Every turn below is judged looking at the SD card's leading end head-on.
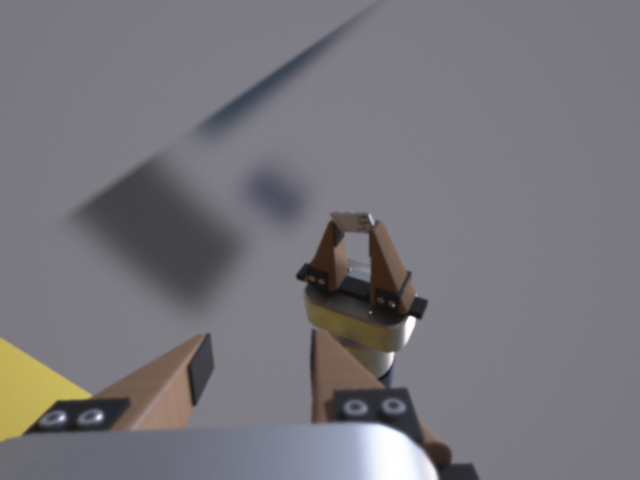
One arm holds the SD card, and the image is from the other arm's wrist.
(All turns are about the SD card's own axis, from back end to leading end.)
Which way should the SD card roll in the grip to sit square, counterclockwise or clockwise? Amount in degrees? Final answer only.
12° clockwise
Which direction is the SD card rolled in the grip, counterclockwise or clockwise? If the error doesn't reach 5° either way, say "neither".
counterclockwise
